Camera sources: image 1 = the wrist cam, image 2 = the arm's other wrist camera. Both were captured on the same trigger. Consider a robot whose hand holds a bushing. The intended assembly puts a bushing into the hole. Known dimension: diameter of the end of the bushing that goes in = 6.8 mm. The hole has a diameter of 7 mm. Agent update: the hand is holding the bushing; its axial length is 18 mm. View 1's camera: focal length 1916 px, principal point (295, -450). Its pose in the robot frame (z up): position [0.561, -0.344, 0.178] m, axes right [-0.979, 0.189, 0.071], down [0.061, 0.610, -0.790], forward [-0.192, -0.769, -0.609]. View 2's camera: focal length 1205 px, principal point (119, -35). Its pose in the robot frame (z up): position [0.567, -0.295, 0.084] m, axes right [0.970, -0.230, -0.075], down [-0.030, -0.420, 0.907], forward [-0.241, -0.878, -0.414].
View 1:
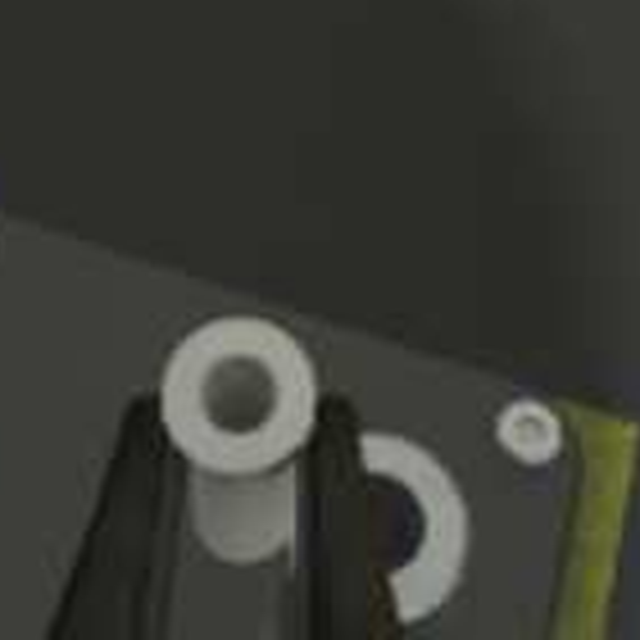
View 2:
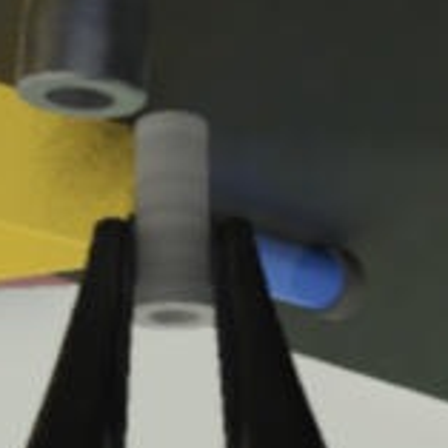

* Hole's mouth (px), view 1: (375, 522)
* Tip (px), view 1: (244, 507)
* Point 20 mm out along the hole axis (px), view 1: (406, 365)
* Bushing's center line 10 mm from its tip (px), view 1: (241, 447)
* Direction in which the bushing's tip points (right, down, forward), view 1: [0.00, 0.72, 0.69]
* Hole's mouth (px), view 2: (80, 98)
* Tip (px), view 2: (171, 126)
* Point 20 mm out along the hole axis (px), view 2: (60, 309)
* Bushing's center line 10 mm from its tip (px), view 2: (172, 227)
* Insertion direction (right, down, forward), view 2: [0.07, -0.91, 0.41]
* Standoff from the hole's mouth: 0.23 cm
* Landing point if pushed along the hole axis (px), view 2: (172, 102)
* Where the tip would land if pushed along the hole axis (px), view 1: (242, 524)
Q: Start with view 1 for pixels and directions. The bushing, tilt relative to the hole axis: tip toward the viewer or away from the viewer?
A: Away
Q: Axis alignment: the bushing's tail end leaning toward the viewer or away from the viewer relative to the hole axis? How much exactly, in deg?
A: 7 degrees toward
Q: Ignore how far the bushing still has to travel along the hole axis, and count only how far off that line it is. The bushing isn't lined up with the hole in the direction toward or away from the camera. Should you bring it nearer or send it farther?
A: Farther
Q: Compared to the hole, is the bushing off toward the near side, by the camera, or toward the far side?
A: Toward the near side, 1.9 mm.
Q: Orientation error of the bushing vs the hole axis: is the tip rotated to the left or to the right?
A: Right
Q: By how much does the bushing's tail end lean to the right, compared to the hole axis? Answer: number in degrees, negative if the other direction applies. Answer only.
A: -3
